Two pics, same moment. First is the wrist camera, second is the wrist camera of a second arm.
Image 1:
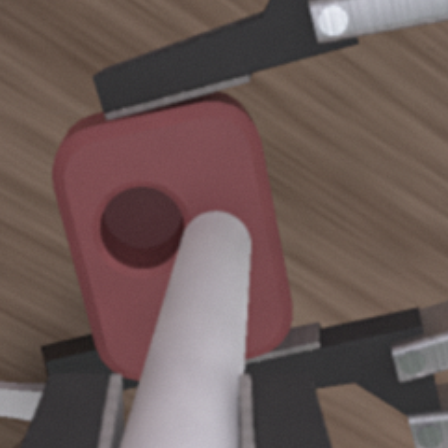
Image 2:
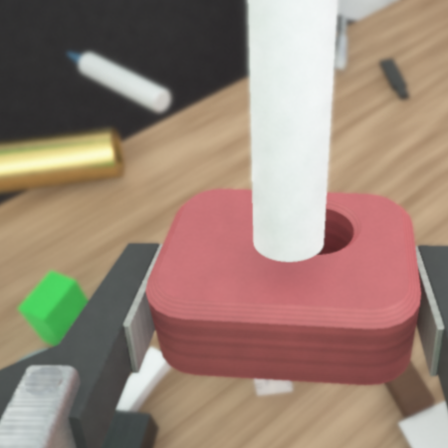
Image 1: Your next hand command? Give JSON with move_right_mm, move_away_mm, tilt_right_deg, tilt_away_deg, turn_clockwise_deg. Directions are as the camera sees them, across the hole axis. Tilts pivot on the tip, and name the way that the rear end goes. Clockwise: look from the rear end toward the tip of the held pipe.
{"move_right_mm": -12.2, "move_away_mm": -2.1, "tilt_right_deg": 6, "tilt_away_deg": 1, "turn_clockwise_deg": 0}

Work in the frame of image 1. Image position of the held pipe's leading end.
(216, 245)

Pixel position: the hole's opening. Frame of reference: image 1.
(142, 230)

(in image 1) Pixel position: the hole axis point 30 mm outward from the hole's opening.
(140, 284)

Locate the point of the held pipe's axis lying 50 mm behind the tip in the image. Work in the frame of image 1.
(197, 352)

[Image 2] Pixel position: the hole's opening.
(315, 225)

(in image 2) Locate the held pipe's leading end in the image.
(288, 241)

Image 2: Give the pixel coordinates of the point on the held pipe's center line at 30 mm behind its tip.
(291, 57)

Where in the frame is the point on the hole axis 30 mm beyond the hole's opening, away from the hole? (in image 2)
(315, 70)

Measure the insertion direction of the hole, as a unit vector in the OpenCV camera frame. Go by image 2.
[0.01, 0.79, 0.62]

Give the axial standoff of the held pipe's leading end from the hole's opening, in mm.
5.6 mm

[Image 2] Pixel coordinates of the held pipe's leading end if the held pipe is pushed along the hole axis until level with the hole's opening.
(289, 266)

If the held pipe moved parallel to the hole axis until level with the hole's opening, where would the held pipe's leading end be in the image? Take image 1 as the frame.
(214, 236)

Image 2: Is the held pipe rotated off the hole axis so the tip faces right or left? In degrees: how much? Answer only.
Left, 2 deg
